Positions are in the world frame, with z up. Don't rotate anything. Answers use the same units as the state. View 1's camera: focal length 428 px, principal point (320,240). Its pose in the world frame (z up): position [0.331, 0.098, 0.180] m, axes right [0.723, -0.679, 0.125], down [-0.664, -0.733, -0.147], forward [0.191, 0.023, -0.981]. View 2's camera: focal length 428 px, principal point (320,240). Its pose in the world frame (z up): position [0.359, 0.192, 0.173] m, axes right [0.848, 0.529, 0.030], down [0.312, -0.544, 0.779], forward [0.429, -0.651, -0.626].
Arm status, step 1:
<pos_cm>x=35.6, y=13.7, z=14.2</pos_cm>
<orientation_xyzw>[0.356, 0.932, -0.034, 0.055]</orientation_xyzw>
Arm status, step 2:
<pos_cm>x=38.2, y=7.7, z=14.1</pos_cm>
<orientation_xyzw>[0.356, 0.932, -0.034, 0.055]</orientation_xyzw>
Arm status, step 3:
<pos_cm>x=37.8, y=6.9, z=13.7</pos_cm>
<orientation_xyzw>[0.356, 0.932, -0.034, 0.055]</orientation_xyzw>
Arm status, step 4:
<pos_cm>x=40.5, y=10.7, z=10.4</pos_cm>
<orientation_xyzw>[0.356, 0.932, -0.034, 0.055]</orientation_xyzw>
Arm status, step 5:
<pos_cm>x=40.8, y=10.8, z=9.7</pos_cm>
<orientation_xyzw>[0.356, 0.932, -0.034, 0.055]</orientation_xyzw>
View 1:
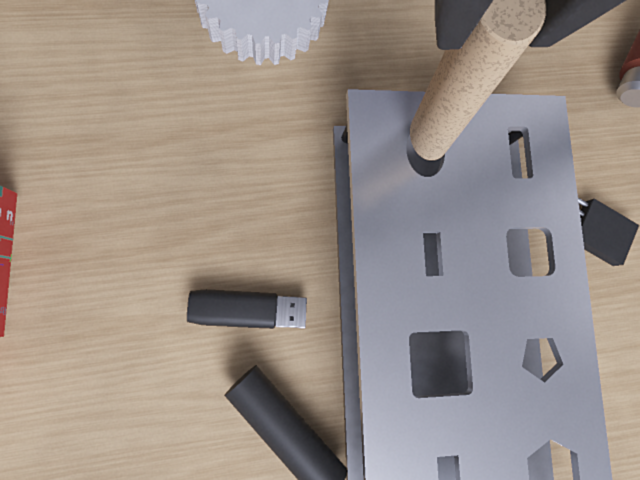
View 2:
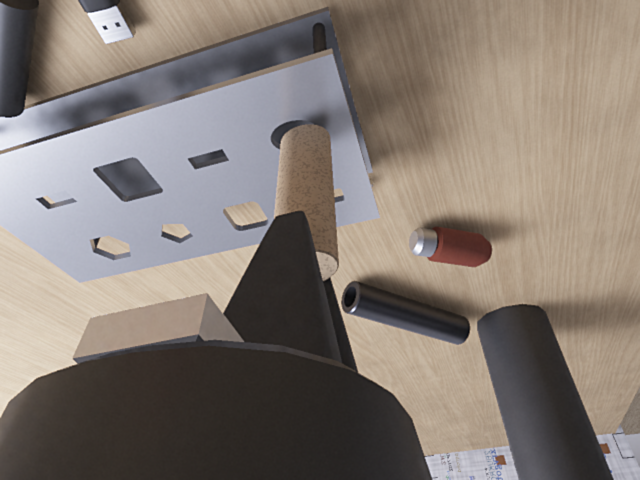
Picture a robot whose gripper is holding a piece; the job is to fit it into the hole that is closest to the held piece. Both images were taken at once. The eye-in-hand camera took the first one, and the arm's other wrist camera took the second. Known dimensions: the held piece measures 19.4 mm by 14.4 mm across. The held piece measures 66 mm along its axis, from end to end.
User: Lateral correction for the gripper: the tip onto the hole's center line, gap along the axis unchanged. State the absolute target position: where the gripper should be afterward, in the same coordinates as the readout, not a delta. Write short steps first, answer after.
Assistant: Now at x=40.8, y=10.8, z=9.7
Move by x=-0.3, y=-0.3, z=0.0
x: 40.8 - 0.3 = 40.5
y: 10.8 - 0.3 = 10.5
z: 9.7 + 0.0 = 9.7
=> x=40.5, y=10.5, z=9.7
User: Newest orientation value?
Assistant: [0.356, 0.932, -0.034, 0.055]
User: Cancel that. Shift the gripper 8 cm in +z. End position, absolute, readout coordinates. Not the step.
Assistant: x=40.8, y=10.8, z=17.7
